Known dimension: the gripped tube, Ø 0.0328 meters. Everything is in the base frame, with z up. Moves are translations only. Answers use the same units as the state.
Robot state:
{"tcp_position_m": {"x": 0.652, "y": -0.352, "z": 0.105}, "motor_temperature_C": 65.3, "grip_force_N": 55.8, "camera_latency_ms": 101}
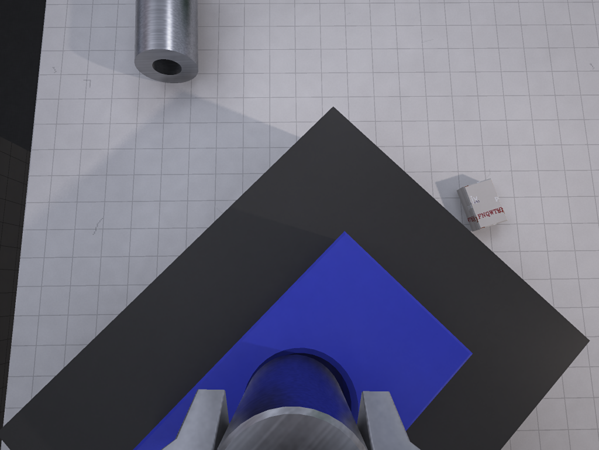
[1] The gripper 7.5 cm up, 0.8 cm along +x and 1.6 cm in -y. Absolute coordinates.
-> {"x": 0.660, "y": -0.368, "z": 0.180}
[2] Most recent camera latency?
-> 101 ms
